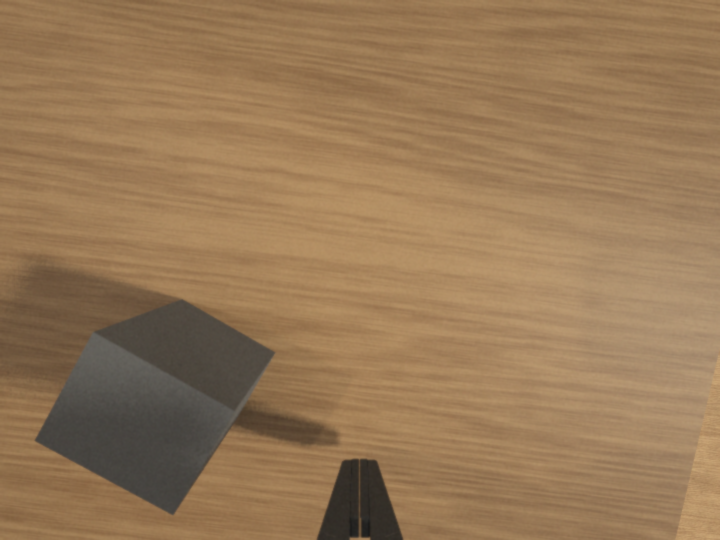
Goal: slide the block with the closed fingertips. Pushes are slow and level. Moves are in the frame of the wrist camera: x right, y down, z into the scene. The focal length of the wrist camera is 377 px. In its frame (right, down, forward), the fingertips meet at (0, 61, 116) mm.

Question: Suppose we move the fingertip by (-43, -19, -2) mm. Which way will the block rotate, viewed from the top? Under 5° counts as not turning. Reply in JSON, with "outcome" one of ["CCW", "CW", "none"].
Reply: {"outcome": "CW"}

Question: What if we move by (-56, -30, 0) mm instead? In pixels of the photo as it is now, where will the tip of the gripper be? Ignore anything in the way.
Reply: (178, 369)
